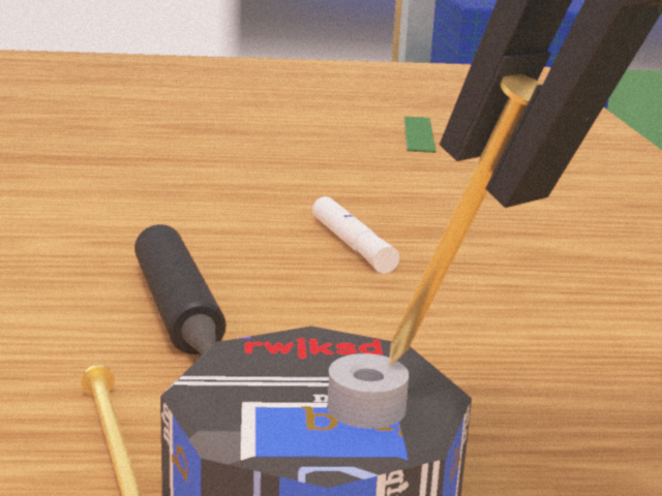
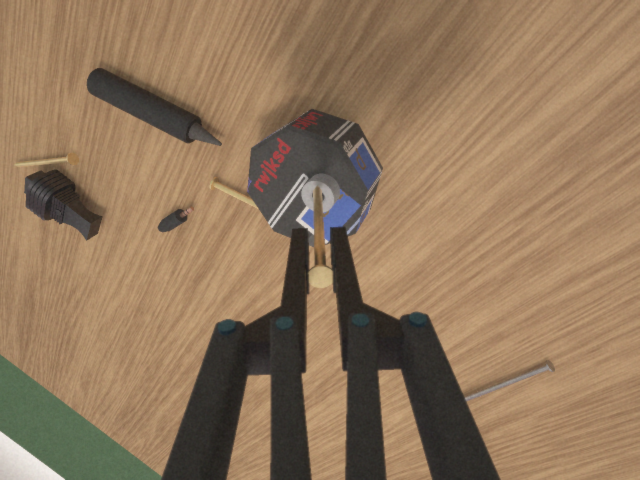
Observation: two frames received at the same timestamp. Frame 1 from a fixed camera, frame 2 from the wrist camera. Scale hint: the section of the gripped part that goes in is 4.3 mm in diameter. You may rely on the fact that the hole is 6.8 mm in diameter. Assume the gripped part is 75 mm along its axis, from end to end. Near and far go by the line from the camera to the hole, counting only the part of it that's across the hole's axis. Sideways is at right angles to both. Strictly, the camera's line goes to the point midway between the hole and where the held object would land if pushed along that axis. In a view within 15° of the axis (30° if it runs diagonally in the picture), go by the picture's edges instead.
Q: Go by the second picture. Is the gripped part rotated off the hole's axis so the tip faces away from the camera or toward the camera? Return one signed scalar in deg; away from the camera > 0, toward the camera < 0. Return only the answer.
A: 15
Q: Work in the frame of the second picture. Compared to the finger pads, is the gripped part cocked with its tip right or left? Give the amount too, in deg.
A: 0°
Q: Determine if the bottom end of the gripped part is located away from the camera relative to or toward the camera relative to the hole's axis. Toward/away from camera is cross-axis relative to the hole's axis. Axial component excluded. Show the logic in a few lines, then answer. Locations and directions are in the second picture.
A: The second picture: tip at (317, 186), hole at (317, 197)
The first picture: tip at (390, 364), hole at (368, 372)
Let g be the gap along the axis, d the offset away from the second picture's camera, and s the offset to the right in the second picture
s ≈ -3.7 mm
In the second picture it looks -4.0 mm out along the axis: 0.57 g + 0.82 d + 0.01 s = -4.0
In the first picture it looks 2.2 mm out along the axis: 0.88 g - 0.04 d - 0.47 s = 2.2
Solving: g = 0.3 mm, d = -5.0 mm
=> toward
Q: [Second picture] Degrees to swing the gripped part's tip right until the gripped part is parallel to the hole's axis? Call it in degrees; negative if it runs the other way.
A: 17
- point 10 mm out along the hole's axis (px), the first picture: (371, 331)
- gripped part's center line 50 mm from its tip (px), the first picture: (475, 192)
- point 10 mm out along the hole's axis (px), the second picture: (309, 205)
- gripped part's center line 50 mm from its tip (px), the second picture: (319, 239)
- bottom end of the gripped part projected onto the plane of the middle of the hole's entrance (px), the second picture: (317, 185)
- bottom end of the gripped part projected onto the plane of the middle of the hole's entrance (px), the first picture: (390, 365)
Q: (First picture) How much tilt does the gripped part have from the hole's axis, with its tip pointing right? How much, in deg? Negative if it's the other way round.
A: -16
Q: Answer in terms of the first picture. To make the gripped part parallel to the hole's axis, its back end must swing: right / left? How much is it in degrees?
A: left, 16°
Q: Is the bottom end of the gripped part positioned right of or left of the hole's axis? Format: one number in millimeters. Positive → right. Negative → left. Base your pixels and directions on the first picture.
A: 4.7
